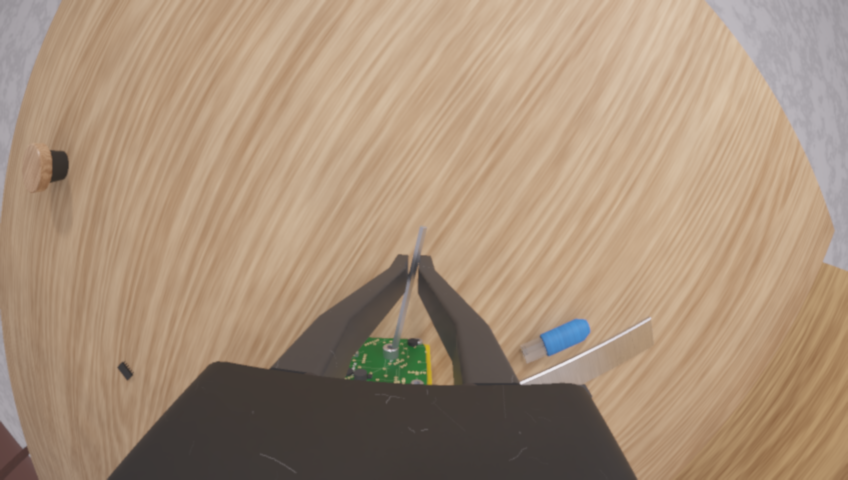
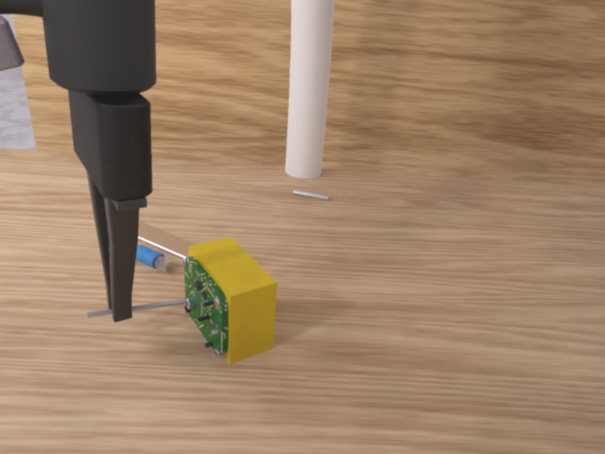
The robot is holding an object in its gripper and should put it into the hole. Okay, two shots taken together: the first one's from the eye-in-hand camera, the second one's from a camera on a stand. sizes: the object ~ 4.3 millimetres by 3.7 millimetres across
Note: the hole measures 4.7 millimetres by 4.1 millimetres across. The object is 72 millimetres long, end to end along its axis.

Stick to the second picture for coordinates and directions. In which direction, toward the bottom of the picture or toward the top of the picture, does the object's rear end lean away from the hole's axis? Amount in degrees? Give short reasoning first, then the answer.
Tip at (185, 301)
50 mm back along its center line: (118, 310)
If it were straight, that would be at (120, 320)
The difference has a component of 9.9 px toward the top of the picture
At about 1.34 px/mm, that's 9.9 / 1.34 = 7.4 mm
Its rear end leans asin(7.4 / 50) = 9° that way, so its tip points toward the bottom of the picture
So: Up, 9 degrees
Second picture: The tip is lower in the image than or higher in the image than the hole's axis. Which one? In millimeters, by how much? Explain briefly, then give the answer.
Tip at (185, 301), hole at (187, 303)
Gap along the axis ≈ 0.5 mm
Pushed straight in, it lands at (186, 301)
Its miss has a component of 2.9 px toward the top of the picture
Scale that way ≈ 1.27 px/mm
Offset = 2.9 / 1.27 = 2.3 mm
So: Higher, 2.3 mm
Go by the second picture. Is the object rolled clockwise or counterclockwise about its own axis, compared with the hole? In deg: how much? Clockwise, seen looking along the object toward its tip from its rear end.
Unclear from this view: somewhere between 33 degrees clockwise and 10 degrees counterclockwise. I'd look again from closer, or from another side.
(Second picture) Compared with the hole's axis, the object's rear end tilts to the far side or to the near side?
Far side
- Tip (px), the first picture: (394, 347)
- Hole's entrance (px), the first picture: (390, 346)
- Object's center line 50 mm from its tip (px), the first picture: (414, 266)
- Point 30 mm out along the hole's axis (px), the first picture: (390, 298)
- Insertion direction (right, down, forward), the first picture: [-0.03, 0.98, 0.21]
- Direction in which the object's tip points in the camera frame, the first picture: [-0.23, 0.94, 0.24]
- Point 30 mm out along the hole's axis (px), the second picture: (149, 314)
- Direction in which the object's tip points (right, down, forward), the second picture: [0.92, -0.08, 0.38]
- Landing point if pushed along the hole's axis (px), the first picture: (394, 347)
